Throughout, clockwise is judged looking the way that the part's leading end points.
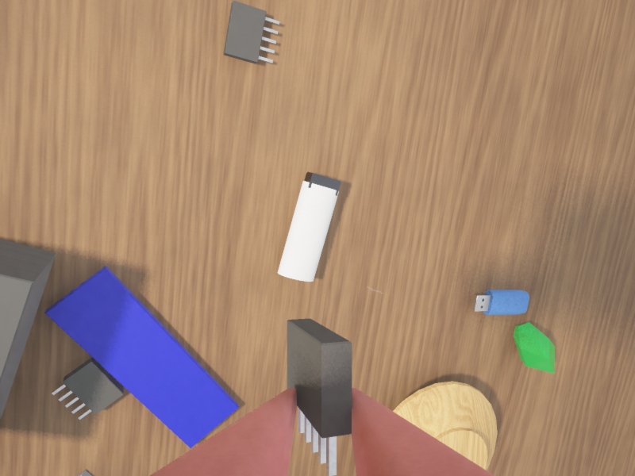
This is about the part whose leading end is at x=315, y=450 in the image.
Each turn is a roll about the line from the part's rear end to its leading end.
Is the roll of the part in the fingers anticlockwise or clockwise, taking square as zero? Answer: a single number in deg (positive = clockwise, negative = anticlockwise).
-18.4
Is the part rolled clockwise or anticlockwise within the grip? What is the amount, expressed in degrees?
Anticlockwise, 18.4°
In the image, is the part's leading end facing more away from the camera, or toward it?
Away
